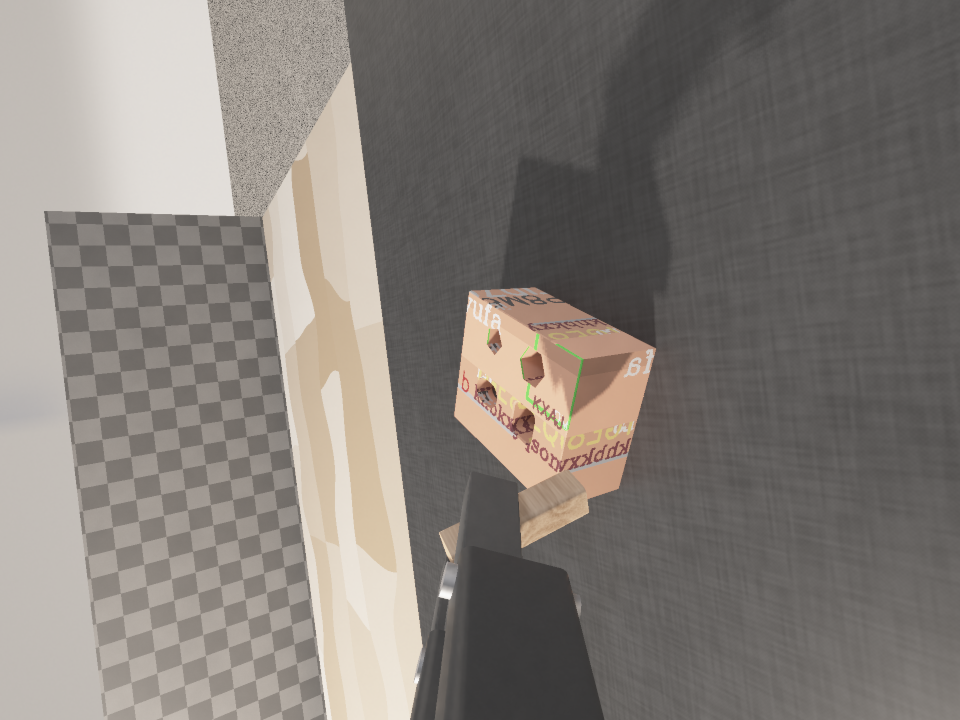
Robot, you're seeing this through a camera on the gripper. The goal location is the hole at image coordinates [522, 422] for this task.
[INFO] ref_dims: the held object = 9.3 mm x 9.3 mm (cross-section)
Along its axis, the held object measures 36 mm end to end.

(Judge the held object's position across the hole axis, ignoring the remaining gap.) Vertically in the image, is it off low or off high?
Low
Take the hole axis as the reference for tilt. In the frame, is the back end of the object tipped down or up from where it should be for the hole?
down
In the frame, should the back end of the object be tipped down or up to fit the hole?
up
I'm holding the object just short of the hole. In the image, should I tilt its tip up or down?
Down
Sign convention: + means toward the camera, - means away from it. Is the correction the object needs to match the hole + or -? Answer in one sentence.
The correction is -.
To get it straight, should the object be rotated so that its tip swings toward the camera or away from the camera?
Away from the camera
